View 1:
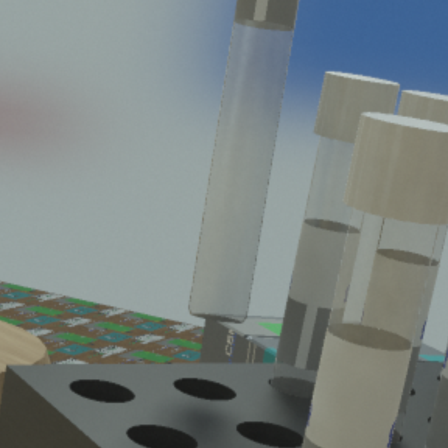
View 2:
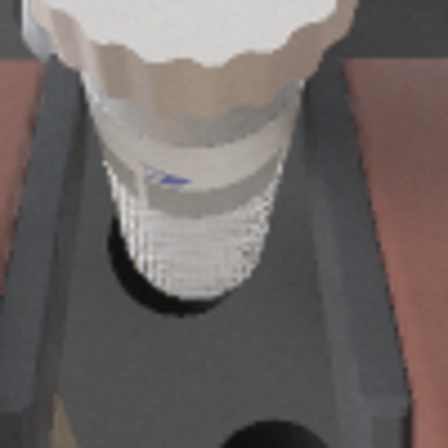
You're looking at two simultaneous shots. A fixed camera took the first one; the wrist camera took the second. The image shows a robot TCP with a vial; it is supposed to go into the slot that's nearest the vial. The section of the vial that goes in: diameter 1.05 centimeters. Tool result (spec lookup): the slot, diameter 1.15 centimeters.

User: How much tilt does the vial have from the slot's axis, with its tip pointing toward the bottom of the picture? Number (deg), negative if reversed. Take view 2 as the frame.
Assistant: 1
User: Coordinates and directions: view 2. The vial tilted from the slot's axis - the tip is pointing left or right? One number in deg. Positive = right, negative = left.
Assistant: 9
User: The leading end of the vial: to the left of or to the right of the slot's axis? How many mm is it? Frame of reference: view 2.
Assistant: 0.7 mm left
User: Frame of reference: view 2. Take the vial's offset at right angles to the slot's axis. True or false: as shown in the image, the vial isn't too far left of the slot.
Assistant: False
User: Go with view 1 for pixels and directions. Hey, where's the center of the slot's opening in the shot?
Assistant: (204,389)
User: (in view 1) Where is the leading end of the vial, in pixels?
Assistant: (216,318)
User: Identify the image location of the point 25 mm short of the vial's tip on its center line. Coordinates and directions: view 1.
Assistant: (239,178)
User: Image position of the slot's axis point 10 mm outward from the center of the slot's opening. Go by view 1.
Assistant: (214,336)
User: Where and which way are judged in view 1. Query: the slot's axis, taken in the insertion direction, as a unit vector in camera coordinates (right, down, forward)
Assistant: [-0.15, 0.96, 0.24]
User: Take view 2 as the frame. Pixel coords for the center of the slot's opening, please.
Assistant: (178,245)
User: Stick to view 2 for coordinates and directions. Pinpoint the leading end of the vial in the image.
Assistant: (194,229)
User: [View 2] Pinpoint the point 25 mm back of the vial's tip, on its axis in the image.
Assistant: (194,186)
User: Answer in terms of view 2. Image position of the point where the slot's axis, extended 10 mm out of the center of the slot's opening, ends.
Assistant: (197,233)
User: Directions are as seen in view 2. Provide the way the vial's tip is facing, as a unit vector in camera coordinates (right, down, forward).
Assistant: [0.07, 0.24, 0.97]
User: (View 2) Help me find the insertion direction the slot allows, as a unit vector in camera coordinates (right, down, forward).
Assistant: [-0.09, 0.23, 0.97]
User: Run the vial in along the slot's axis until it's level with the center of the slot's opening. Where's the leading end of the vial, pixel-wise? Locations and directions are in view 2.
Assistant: (170,246)
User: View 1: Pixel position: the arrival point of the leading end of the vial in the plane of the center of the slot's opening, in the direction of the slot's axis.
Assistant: (203,387)
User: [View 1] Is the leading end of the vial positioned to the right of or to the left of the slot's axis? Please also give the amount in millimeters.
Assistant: 0.2 mm left
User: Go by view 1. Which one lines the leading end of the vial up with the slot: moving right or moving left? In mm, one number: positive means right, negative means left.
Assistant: 0.2
